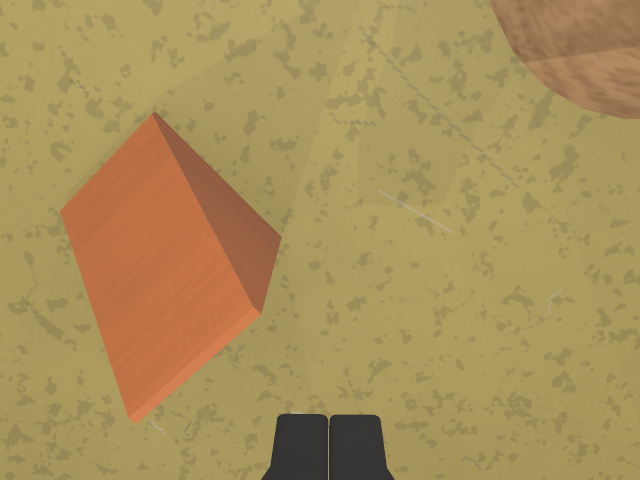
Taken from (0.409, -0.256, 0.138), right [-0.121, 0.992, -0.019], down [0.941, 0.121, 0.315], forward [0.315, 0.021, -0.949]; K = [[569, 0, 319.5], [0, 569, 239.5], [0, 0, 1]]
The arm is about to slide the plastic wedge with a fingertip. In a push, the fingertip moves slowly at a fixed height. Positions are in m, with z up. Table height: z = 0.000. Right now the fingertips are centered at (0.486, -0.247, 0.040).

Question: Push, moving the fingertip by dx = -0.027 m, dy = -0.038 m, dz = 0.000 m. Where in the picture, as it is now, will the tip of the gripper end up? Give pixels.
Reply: (148, 309)

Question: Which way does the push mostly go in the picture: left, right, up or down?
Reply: left

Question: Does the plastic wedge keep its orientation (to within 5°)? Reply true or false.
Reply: true

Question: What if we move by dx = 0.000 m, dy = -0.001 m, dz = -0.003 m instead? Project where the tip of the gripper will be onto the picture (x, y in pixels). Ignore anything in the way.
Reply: (324, 438)

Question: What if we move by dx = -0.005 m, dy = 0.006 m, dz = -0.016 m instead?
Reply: (356, 386)

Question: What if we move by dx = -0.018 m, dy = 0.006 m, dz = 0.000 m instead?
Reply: (369, 379)
